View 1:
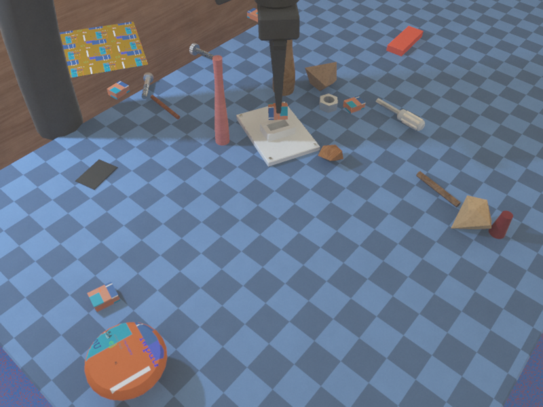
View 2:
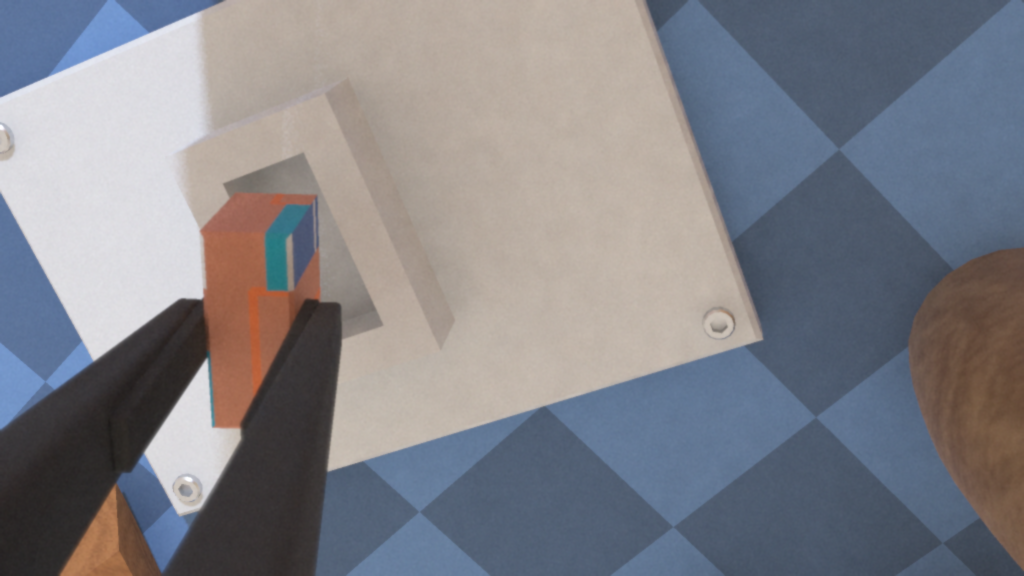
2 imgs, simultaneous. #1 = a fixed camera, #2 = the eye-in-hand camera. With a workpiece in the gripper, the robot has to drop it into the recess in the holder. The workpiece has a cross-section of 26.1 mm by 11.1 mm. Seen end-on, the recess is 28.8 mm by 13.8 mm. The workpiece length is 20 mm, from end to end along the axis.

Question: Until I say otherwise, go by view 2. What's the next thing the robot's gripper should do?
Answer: Tilt the workpiece's tail end 7.6° left and 2.2° down in the image, pivoting on its leading end. Roll it 23.4° counterclockwise, as seen from its tail end. Then slide it straight in.
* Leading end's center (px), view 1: (278, 117)
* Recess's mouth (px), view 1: (277, 125)
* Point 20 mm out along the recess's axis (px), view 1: (278, 113)
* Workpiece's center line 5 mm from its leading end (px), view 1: (278, 114)
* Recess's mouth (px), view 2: (304, 255)
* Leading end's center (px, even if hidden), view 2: (281, 283)
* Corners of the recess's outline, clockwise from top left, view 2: (222, 183), (303, 152), (383, 325), (304, 352)
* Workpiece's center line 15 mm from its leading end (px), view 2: (258, 320)
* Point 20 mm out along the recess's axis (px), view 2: (259, 304)
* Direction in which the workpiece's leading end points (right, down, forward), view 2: [0.00, -0.32, 0.95]
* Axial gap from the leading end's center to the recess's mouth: 12.4 mm
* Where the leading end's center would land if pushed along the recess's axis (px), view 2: (307, 254)
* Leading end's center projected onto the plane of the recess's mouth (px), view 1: (277, 124)
